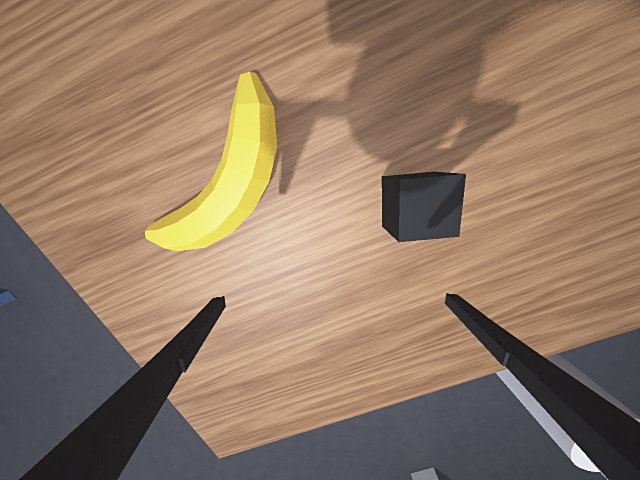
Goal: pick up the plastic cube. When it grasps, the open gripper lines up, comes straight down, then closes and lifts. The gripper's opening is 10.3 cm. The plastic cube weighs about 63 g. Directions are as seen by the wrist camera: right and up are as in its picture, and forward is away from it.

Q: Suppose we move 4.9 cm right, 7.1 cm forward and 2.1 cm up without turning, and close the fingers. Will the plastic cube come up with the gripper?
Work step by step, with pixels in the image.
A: Open fingertips: [326, 248] and [458, 247]
Their height above the table: 2.1 cm
Way in: clear.
Between the pads: nothing. They close 0.9 cm to the side of it.
Answer: No.

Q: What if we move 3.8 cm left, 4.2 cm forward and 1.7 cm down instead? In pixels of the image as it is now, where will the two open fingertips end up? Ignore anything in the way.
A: [192, 310] and [351, 308]

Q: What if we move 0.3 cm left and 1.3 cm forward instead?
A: [229, 294] and [426, 292]
